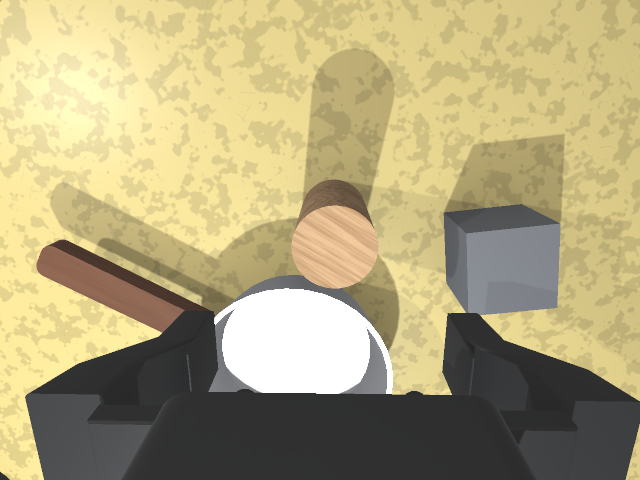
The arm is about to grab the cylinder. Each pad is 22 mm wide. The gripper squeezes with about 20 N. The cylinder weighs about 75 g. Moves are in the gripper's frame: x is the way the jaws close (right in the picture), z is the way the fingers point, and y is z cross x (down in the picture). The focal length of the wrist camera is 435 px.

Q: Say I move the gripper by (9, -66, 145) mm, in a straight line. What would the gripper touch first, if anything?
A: Nothing

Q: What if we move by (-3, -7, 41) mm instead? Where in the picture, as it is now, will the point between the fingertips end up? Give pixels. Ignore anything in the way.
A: (322, 275)

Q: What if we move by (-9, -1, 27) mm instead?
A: (307, 302)

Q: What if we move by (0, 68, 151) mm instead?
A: (329, 317)

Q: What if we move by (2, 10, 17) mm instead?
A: (335, 341)

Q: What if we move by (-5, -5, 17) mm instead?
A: (316, 305)

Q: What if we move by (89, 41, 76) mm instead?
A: (501, 338)

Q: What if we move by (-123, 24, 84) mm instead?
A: (101, 298)

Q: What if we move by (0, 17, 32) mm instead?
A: (329, 337)
